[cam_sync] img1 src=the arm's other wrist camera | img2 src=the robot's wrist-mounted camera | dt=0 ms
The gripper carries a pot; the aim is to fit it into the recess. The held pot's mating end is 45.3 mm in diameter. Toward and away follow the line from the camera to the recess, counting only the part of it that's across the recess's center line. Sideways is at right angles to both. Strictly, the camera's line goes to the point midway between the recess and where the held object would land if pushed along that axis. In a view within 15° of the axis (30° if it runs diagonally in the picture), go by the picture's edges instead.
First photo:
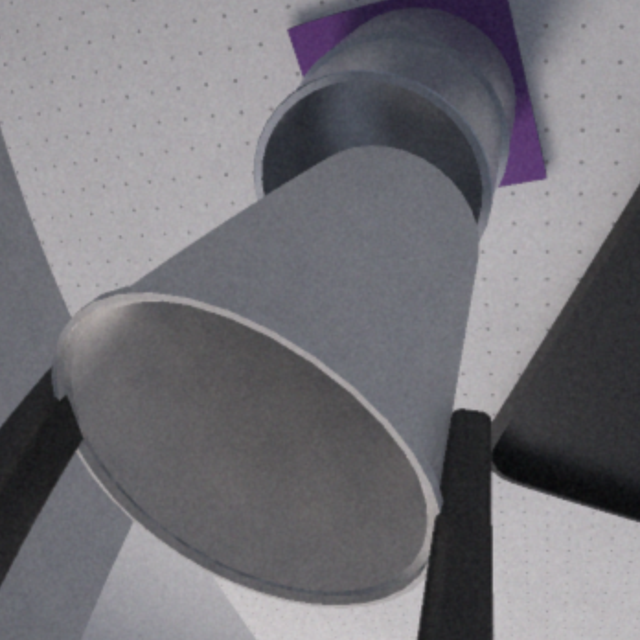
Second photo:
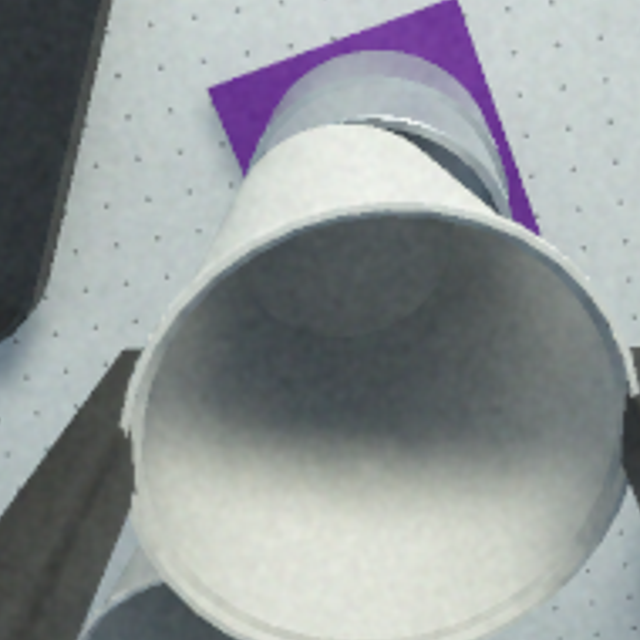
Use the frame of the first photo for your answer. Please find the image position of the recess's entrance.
[368, 190]

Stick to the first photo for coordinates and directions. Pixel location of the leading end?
[383, 238]

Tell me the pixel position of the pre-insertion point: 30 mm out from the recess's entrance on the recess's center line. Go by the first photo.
[333, 255]

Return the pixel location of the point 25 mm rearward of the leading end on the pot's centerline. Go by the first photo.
[344, 296]

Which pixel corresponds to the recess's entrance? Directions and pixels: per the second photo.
[374, 254]

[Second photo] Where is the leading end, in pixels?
[344, 234]

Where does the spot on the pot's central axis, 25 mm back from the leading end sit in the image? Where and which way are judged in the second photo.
[354, 285]

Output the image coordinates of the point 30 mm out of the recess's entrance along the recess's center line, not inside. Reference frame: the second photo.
[372, 316]

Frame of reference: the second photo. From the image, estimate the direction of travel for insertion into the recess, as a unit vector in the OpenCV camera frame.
[-0.02, -0.25, 0.97]

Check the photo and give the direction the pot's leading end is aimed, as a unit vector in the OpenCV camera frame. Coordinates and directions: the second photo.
[-0.13, -0.26, 0.96]

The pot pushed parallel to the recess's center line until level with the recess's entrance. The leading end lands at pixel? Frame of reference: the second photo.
[346, 220]

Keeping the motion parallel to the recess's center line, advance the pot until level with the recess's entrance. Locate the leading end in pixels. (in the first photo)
[390, 221]

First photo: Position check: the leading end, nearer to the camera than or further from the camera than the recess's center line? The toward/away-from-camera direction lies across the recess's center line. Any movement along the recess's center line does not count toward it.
further

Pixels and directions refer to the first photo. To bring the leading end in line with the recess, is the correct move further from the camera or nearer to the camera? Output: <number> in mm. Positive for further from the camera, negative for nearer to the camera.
-4.9

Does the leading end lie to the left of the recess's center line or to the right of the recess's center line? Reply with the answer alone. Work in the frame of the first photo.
right

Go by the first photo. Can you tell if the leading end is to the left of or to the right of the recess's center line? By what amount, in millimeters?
8.2 mm right

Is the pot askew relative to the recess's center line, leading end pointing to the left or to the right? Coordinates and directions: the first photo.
right

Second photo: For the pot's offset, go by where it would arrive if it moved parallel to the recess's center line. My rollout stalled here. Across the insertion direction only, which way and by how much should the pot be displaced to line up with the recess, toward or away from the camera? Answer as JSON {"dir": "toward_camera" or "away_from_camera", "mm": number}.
{"dir": "away_from_camera", "mm": 7.0}

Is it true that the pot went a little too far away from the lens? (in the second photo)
No

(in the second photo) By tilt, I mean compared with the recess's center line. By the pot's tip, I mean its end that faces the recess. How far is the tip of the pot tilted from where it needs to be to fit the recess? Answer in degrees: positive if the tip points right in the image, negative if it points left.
-7°
